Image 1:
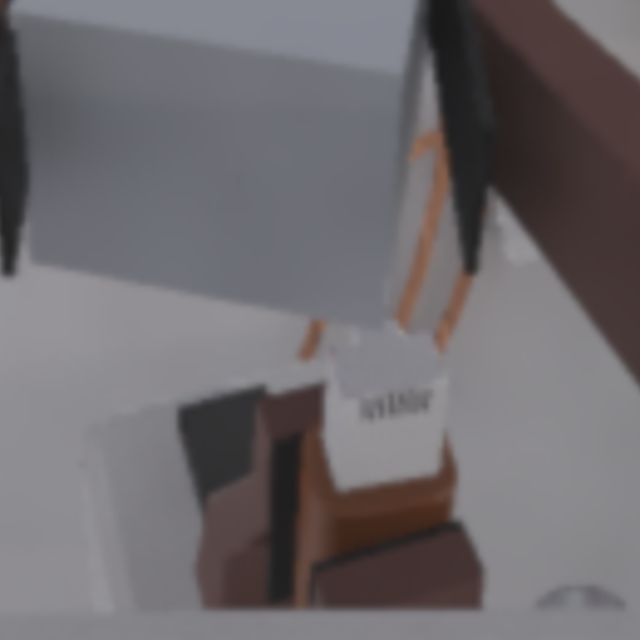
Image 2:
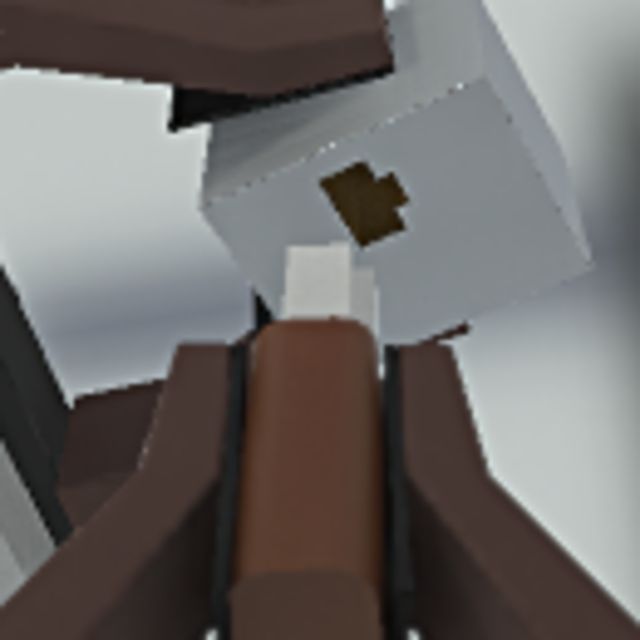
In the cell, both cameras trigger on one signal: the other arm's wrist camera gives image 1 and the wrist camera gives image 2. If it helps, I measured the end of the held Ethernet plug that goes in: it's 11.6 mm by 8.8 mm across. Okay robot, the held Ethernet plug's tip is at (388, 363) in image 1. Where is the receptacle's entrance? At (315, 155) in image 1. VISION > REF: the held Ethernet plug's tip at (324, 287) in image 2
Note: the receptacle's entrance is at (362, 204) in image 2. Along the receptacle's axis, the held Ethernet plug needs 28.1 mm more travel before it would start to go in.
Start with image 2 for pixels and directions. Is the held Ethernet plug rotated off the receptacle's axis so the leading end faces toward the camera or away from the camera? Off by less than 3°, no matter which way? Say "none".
none
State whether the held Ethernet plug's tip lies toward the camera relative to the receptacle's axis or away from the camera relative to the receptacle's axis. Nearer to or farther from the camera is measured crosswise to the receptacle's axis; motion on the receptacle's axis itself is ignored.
Toward
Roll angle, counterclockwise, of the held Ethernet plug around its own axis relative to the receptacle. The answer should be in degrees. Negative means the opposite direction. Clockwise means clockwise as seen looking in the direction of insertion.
-23.1
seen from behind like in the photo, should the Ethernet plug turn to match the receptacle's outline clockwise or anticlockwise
anticlockwise
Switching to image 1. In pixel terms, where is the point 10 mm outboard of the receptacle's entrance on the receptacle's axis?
(312, 225)
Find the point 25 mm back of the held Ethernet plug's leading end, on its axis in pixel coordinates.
(375, 513)
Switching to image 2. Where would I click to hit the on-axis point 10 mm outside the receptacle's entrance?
(364, 249)
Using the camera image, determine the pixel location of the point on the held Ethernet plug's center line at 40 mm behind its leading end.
(310, 572)
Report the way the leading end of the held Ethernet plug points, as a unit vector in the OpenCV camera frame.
[0.01, -0.53, 0.85]
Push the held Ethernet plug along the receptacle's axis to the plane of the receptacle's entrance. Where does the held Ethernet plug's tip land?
(325, 153)
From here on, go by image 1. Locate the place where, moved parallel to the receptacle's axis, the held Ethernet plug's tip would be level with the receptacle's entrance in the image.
(403, 175)
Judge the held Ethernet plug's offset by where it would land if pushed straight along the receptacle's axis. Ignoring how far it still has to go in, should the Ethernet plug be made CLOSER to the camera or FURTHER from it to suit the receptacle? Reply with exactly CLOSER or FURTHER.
FURTHER
